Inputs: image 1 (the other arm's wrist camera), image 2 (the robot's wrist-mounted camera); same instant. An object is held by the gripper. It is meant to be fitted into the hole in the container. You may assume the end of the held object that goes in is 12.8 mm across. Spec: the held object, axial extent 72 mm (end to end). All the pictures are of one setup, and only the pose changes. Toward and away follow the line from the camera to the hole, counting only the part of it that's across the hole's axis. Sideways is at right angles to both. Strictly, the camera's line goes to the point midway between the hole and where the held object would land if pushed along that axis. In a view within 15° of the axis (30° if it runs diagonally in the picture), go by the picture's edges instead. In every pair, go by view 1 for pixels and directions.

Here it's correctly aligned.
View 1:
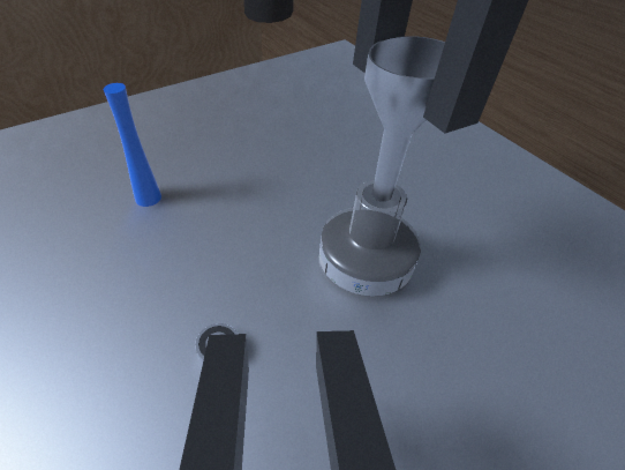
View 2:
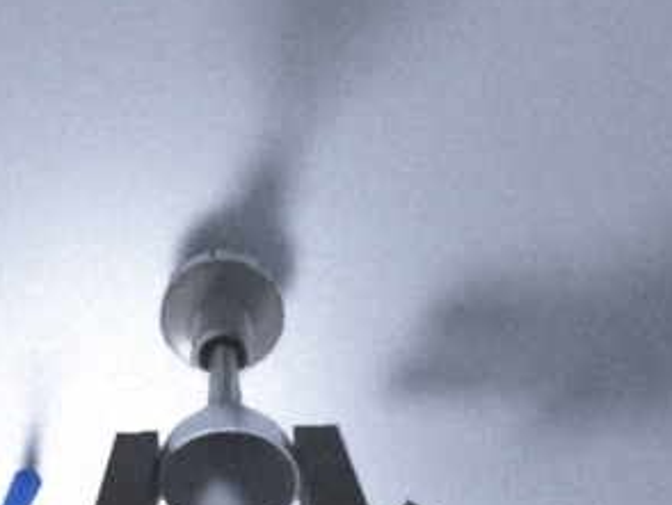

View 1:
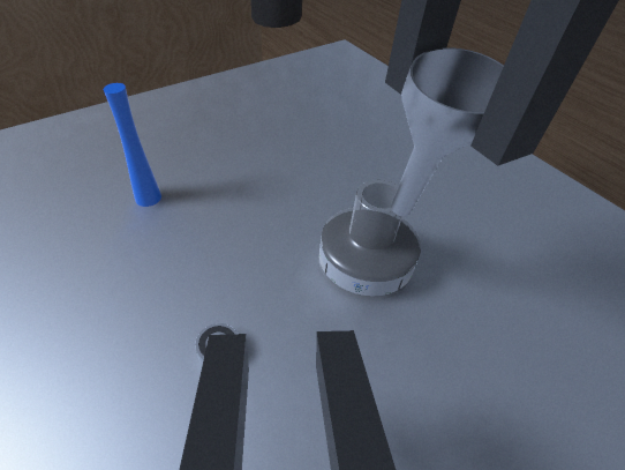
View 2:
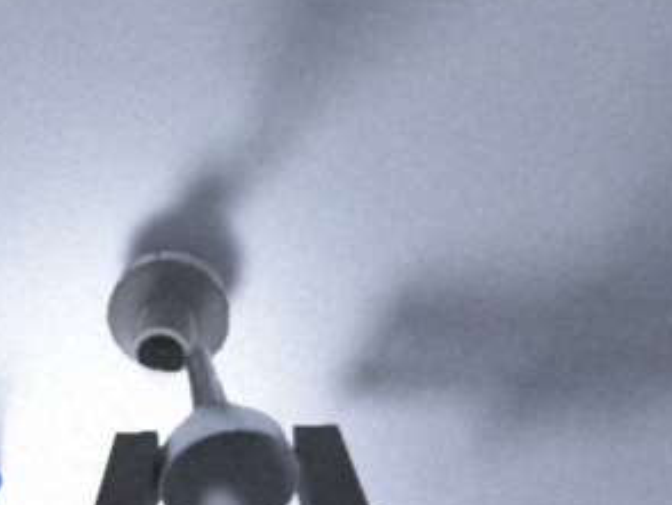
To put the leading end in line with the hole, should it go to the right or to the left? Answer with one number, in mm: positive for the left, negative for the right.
11.1
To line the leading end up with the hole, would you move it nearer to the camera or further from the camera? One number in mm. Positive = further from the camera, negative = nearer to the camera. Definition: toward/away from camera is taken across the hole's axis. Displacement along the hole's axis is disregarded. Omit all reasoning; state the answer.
10.2
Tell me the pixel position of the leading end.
(401, 208)

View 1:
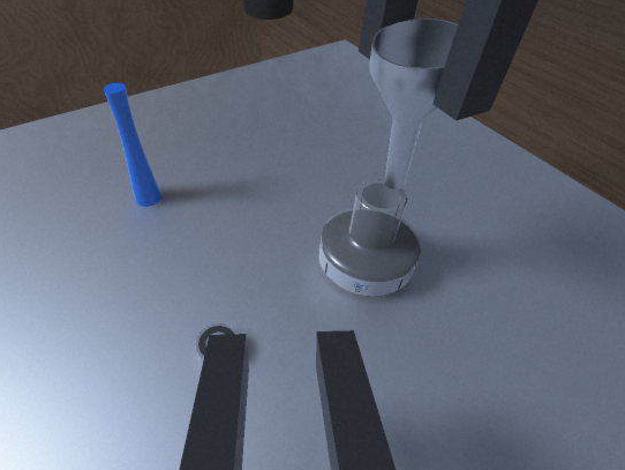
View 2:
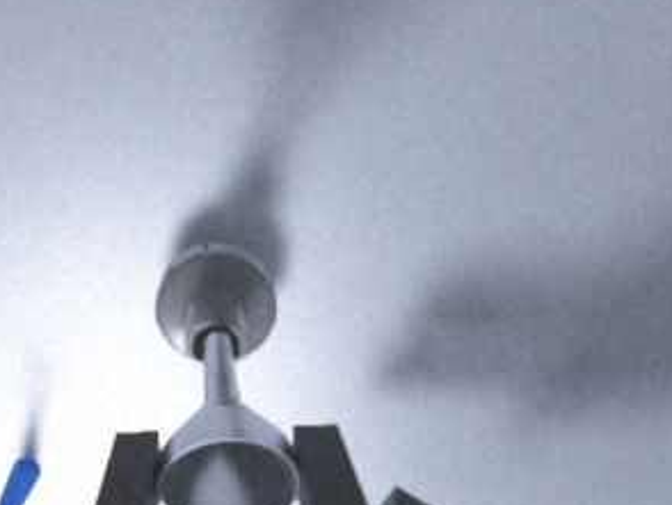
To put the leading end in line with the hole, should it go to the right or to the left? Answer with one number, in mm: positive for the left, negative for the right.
4.6
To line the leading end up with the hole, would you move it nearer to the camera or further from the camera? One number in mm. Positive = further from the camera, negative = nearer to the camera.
-3.4
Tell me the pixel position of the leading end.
(394, 182)

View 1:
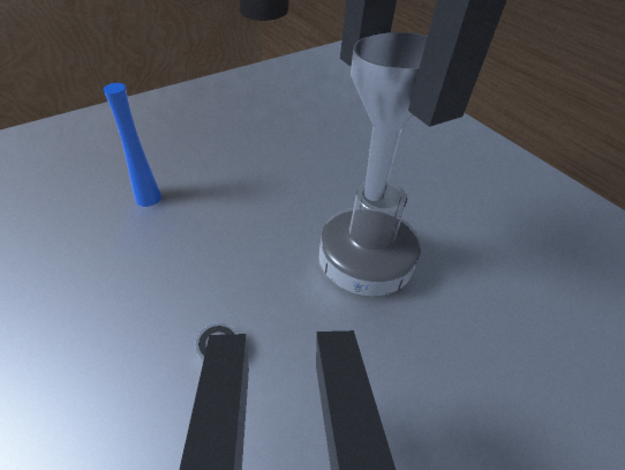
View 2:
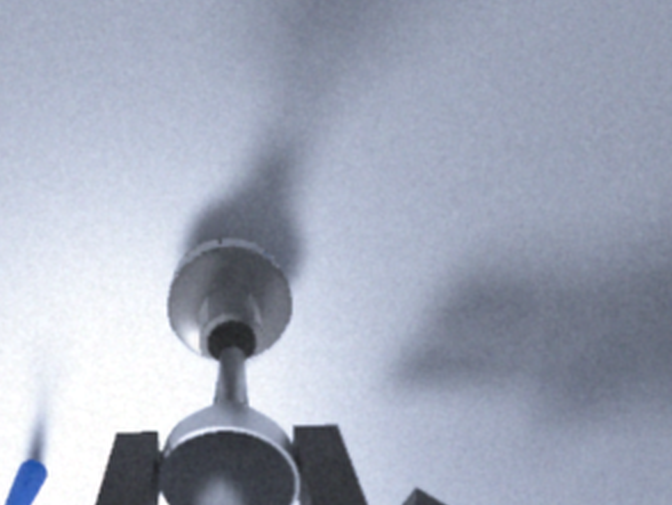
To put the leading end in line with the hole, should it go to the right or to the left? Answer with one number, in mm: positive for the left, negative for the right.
-3.9
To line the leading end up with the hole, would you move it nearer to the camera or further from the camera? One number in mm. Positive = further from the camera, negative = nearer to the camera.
3.7
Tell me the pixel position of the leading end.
(374, 194)

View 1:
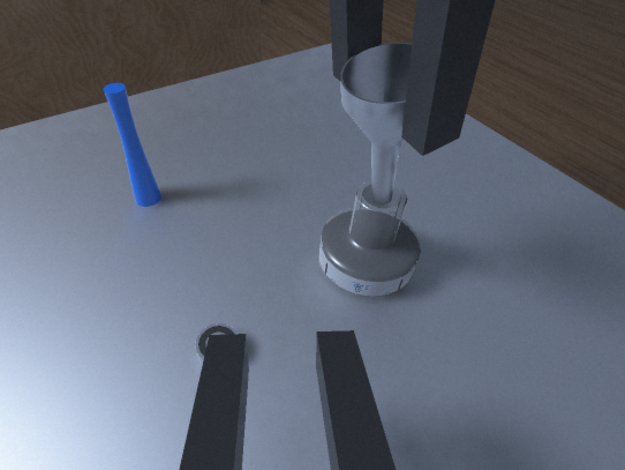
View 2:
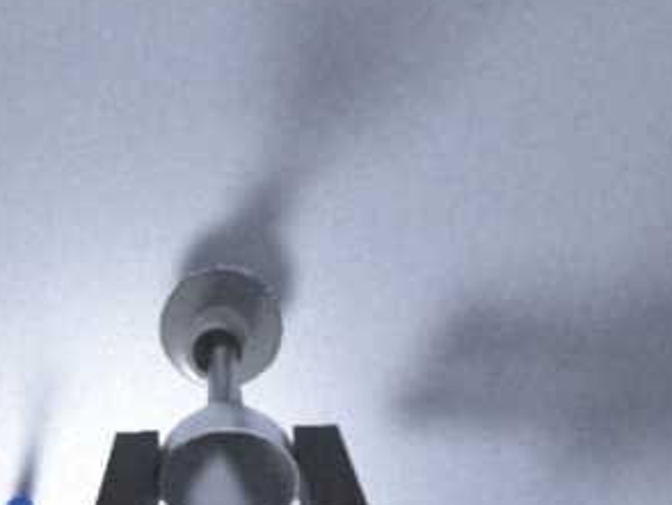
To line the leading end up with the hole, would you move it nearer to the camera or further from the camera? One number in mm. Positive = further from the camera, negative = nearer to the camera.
3.0
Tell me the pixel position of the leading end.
(381, 197)

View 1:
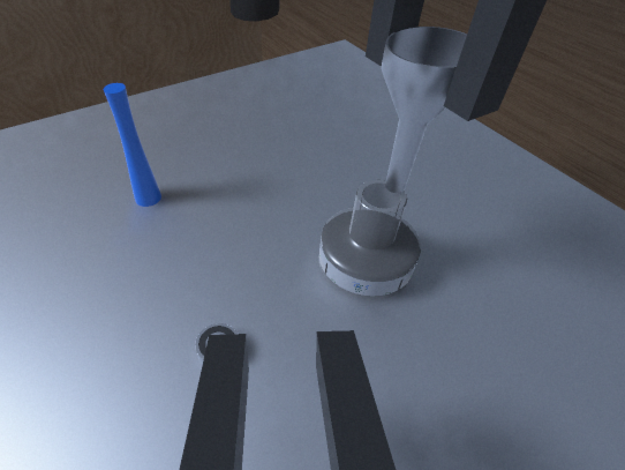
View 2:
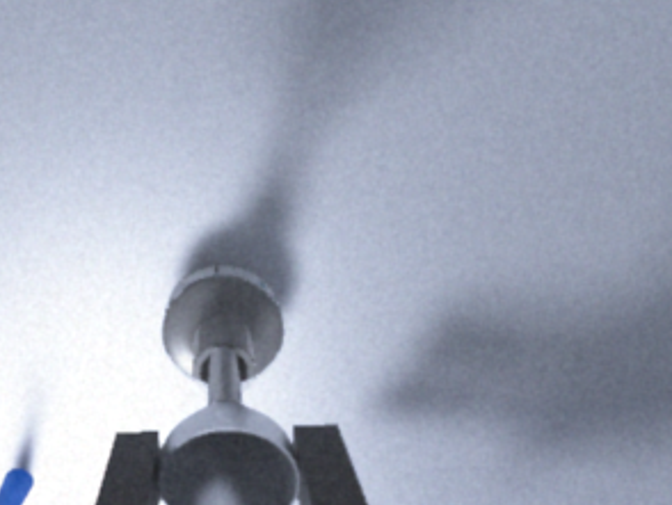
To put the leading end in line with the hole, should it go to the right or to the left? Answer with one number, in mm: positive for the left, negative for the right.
5.4
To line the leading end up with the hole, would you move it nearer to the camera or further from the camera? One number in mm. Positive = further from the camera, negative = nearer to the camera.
-6.1
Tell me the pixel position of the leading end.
(395, 186)
